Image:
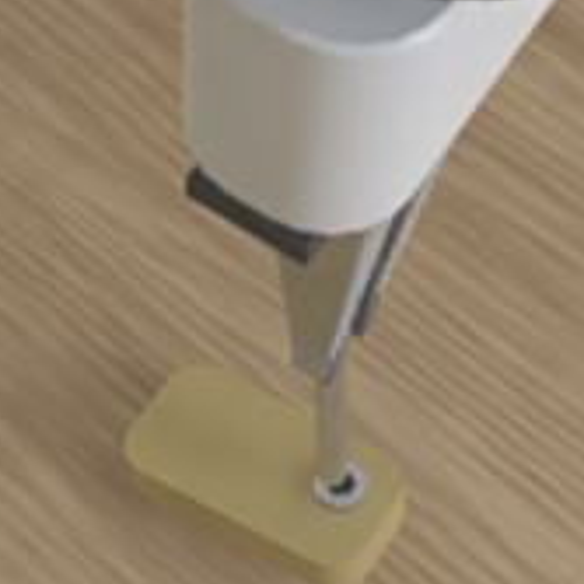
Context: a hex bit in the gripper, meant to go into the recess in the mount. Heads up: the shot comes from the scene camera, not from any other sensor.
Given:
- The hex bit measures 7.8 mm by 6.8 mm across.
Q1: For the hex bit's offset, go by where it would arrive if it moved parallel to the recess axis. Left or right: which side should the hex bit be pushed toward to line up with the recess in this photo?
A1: right
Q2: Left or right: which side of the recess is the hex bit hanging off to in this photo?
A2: left
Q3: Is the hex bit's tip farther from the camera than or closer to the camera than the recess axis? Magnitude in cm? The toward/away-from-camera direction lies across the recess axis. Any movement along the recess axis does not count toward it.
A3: 0.3 cm closer
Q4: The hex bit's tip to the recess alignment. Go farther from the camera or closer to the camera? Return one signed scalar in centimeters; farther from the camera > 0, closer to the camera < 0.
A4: 0.3
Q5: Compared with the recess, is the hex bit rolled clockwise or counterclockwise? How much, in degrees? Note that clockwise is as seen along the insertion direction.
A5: Can't tell exactly from this view: somewhere between 19 deg clockwise and 14 deg counterclockwise. I'd look again from closer, or from another side.
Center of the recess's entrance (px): (341, 483)
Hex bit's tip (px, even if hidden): (331, 475)
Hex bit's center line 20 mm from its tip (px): (331, 431)
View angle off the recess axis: 31 deg
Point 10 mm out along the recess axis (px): (339, 464)
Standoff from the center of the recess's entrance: 0.9 cm
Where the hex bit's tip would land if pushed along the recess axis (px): (333, 493)
